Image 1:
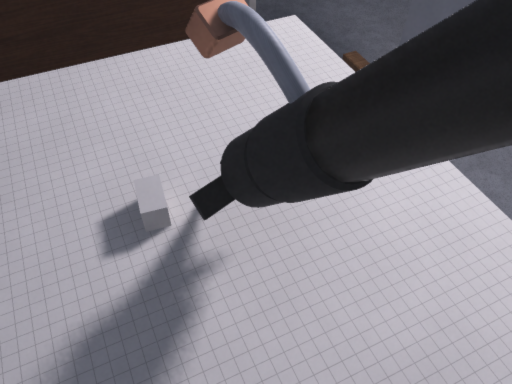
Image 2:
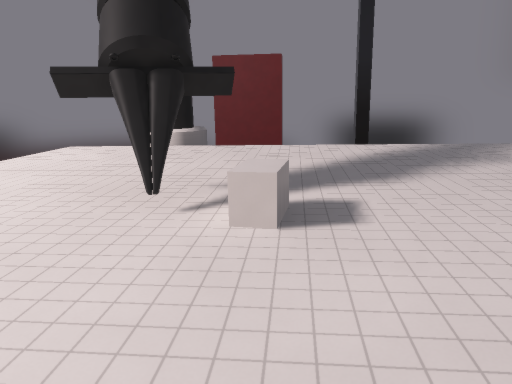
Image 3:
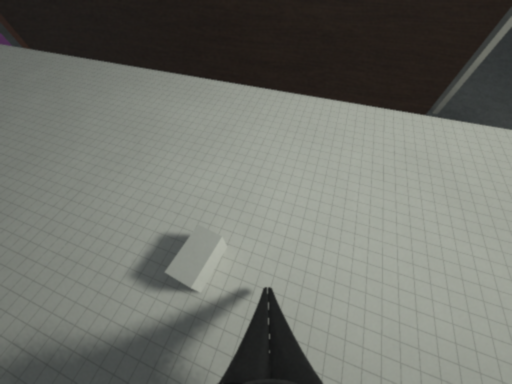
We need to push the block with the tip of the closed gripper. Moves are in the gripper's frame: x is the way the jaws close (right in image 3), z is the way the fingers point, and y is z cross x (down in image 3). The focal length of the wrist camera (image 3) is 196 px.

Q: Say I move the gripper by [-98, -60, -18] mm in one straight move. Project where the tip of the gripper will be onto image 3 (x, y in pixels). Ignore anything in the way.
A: [109, 212]

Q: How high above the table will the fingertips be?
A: 63 mm

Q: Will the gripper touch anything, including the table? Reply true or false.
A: false

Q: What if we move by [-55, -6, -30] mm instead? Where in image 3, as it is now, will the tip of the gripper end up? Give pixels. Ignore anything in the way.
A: [172, 308]

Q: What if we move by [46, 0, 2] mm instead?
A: [331, 289]

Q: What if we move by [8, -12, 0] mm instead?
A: [278, 273]
